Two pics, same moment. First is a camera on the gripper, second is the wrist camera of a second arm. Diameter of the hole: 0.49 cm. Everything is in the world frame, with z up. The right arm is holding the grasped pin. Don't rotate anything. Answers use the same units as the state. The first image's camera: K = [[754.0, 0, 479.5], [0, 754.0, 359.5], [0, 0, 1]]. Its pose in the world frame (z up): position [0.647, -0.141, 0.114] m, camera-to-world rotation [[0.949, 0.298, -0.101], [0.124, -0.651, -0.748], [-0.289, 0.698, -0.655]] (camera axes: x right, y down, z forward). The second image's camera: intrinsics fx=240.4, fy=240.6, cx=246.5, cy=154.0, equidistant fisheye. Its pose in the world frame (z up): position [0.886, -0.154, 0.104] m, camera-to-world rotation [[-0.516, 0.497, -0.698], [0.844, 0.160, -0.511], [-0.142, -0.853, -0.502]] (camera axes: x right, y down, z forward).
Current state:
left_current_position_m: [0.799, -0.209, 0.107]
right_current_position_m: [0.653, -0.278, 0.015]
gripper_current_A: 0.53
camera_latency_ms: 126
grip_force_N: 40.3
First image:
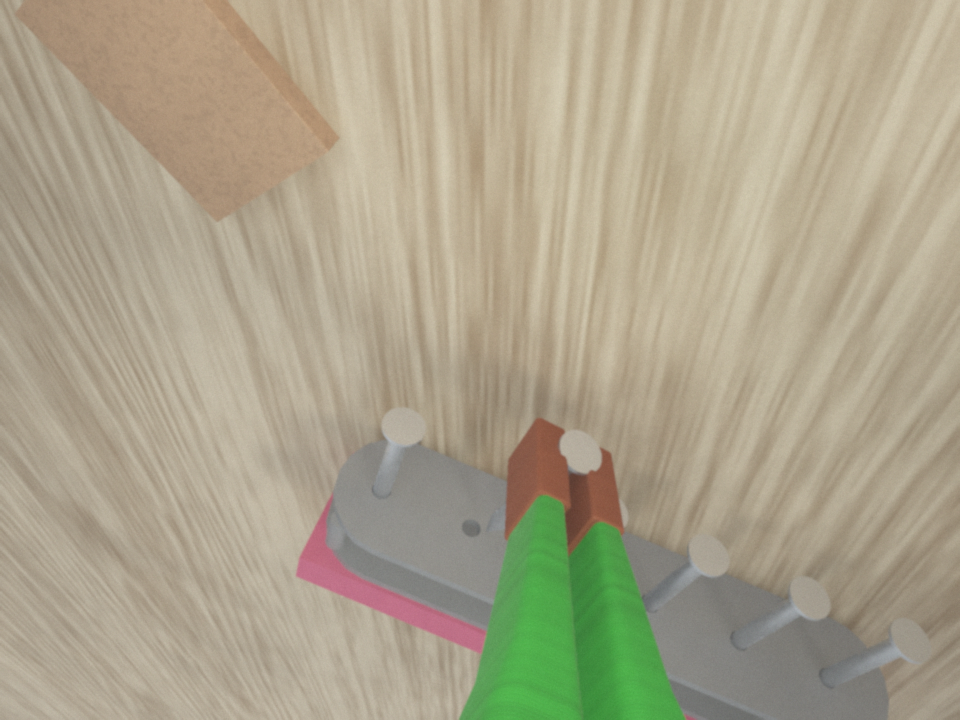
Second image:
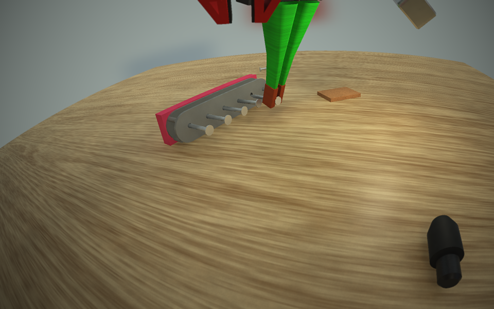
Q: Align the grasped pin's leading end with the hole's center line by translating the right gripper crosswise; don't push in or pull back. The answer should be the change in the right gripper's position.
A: [-0.004, 0.001, 0.000]
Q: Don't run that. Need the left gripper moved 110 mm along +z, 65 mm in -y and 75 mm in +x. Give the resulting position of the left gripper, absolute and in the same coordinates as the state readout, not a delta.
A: [0.874, -0.274, 0.217]
